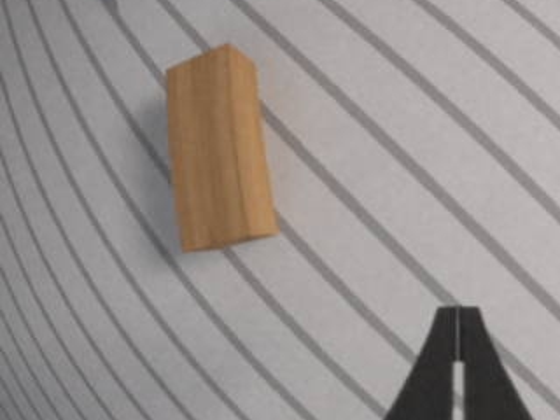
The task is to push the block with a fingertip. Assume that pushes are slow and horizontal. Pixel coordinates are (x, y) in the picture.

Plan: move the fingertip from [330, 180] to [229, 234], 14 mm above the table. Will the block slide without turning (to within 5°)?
No

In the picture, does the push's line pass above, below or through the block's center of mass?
Below it

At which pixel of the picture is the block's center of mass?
[217, 149]
